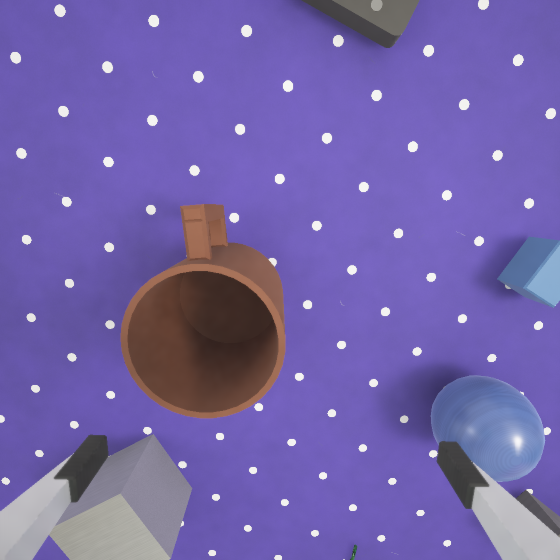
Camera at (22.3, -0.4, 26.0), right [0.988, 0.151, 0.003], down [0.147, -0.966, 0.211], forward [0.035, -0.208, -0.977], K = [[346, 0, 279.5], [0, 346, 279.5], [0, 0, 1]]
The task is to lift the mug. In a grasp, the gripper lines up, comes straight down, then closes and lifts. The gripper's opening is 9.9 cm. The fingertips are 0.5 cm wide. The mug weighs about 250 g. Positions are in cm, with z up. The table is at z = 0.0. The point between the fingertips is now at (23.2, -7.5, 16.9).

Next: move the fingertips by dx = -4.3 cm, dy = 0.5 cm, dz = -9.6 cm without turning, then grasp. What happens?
It's held firmly, and lifts cleanly.

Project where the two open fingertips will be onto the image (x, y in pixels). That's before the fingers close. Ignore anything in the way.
(114, 312) and (289, 316)

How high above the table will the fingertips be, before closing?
7.3 cm
